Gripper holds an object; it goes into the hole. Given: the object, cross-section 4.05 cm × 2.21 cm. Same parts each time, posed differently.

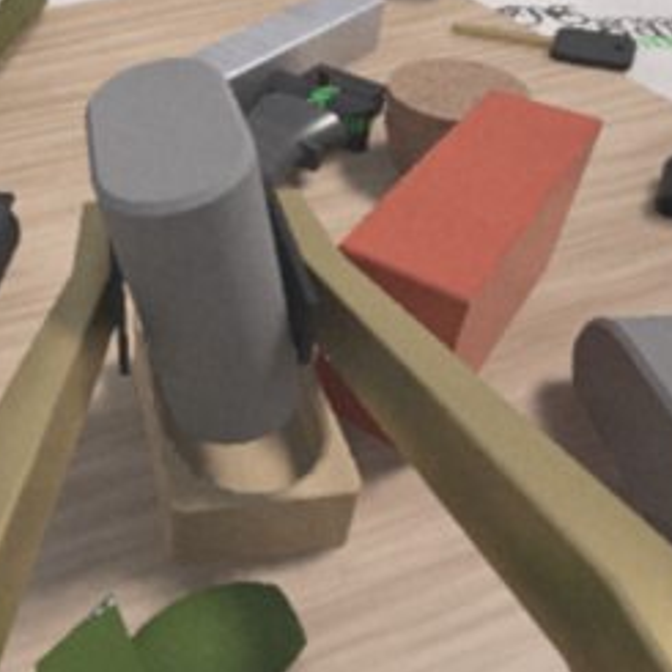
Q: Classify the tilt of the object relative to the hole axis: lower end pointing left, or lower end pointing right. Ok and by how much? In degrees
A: Right, 13°
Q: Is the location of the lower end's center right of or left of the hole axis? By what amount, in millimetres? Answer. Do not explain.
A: Left, 2.1 mm
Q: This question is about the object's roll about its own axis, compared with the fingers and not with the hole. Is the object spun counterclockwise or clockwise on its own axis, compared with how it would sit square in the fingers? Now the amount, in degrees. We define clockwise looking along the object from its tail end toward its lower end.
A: Counterclockwise, 2°
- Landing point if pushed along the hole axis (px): (221, 388)
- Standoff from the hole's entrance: 9.3 mm

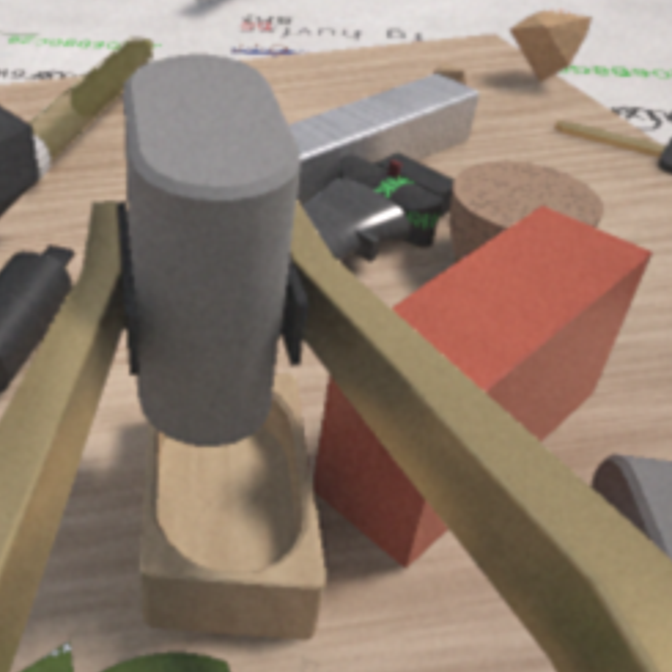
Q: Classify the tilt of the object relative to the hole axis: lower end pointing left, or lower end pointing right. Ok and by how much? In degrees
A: Left, 1°
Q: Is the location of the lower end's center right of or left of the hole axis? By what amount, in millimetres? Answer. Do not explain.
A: Left, 6.4 mm
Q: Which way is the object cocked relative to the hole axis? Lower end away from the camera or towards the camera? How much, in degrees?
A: Away, 2°
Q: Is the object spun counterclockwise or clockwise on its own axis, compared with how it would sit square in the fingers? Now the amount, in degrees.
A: 0°
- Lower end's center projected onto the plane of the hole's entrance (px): (194, 460)
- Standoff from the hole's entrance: 27.8 mm

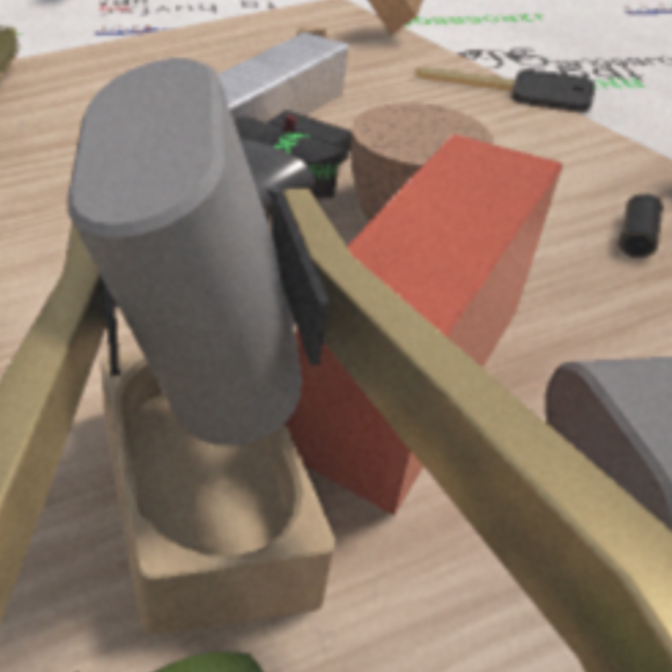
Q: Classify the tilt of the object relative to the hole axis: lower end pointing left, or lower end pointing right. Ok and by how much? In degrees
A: Right, 17°
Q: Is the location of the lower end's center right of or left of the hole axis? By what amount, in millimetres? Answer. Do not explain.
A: Right, 5.0 mm
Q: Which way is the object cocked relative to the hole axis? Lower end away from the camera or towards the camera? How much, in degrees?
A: Away, 8°
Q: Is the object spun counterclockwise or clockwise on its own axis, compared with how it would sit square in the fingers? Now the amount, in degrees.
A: Clockwise, 8°
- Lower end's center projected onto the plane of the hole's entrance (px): (231, 407)
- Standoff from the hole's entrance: 14.9 mm

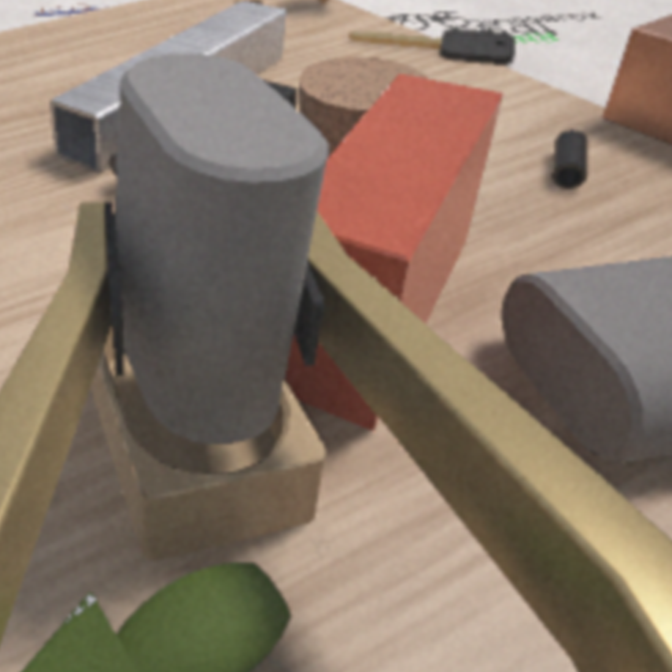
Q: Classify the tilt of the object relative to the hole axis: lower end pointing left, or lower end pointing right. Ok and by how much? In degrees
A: Left, 4°
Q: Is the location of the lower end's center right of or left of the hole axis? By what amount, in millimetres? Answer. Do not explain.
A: Right, 0.3 mm
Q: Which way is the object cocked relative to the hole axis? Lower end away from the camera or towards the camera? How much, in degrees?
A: Towards, 1°
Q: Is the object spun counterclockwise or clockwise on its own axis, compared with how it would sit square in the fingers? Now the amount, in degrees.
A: Counterclockwise, 14°
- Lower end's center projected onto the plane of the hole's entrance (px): (189, 385)
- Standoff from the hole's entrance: 6.3 mm

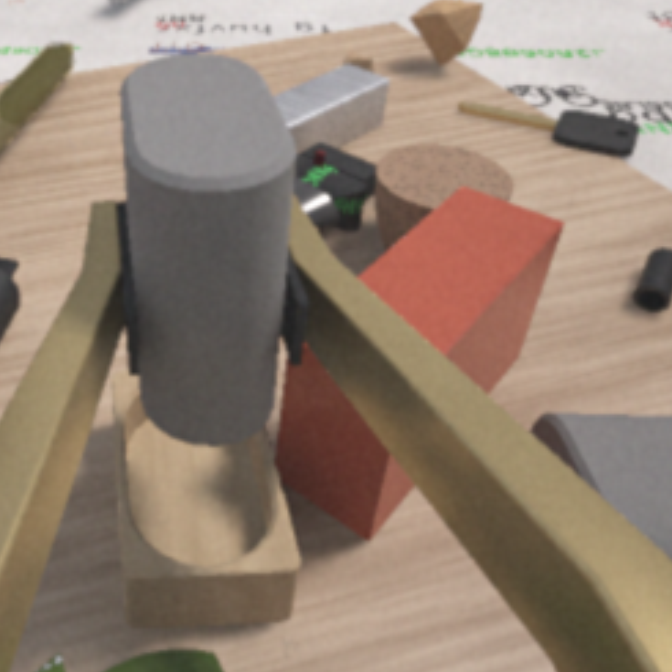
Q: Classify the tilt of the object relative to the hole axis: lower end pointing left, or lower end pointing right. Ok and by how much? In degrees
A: Right, 1°
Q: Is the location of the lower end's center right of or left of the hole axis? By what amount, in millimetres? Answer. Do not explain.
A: Right, 0.4 mm
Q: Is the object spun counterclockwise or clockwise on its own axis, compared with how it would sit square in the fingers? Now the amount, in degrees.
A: 0°
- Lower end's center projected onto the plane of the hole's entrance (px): (196, 467)
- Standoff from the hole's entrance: 29.9 mm

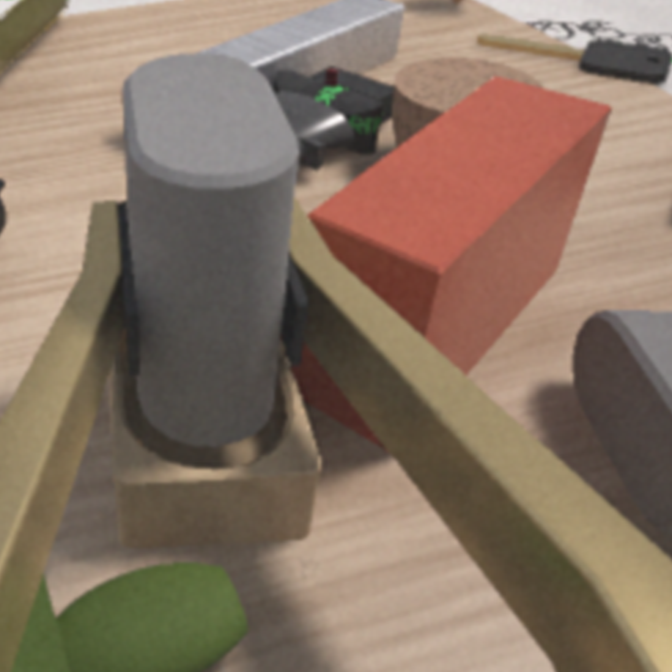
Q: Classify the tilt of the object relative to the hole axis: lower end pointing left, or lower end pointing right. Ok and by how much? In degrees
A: 0°
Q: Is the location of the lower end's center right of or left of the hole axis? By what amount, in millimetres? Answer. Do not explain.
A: 0.0 mm
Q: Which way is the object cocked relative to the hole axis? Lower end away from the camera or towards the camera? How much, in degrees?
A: 0°
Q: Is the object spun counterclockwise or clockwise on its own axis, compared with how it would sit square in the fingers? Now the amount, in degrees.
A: 0°
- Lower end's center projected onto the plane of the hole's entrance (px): (197, 359)
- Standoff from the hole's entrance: 0.2 mm

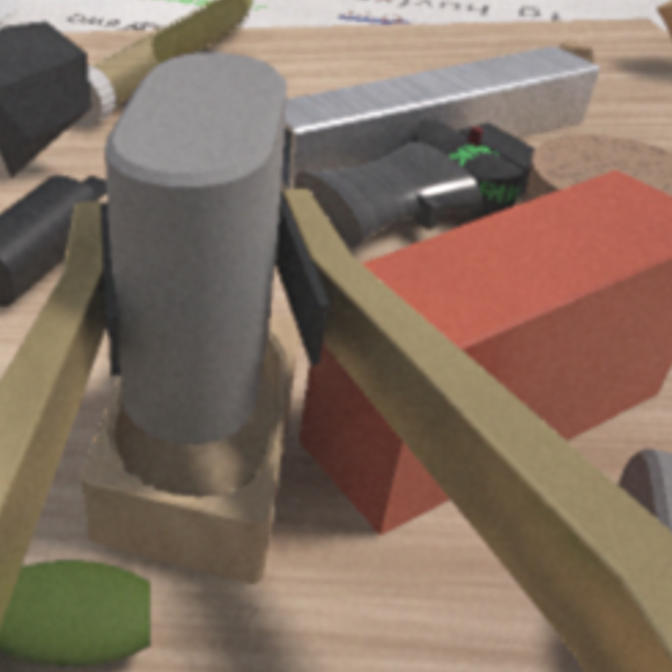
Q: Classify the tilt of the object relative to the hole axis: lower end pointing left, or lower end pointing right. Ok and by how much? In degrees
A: Right, 1°
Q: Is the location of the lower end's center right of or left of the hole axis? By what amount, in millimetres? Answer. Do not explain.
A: Left, 0.4 mm
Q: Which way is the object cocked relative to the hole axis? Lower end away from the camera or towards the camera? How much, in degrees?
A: 0°
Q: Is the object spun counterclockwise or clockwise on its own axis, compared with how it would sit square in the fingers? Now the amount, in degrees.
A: Clockwise, 19°
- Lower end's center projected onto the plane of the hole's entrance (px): (198, 399)
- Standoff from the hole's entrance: 10.2 mm

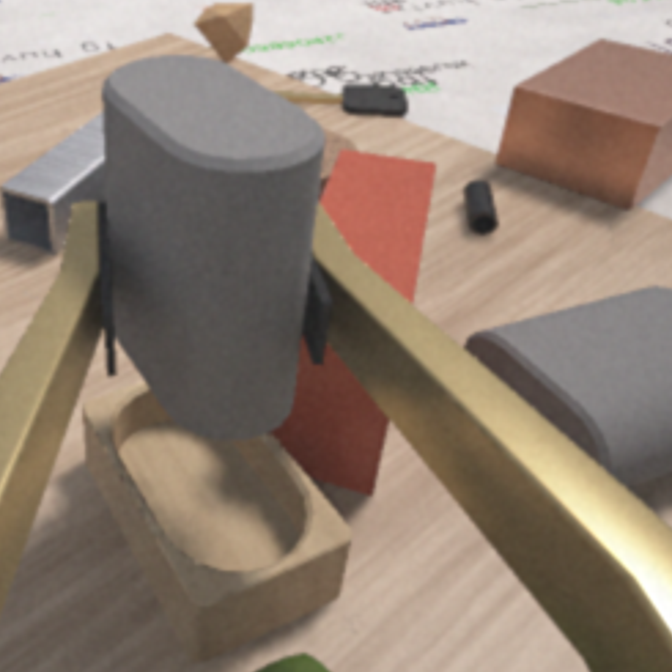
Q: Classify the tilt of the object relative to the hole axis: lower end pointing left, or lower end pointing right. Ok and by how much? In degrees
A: 0°
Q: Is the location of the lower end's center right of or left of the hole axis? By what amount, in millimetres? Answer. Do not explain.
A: Left, 2.1 mm
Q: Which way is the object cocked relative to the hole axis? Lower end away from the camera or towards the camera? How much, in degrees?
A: 0°
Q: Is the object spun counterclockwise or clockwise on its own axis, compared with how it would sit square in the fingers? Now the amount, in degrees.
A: Counterclockwise, 22°
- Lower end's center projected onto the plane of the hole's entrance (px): (193, 457)
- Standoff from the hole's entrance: 24.8 mm
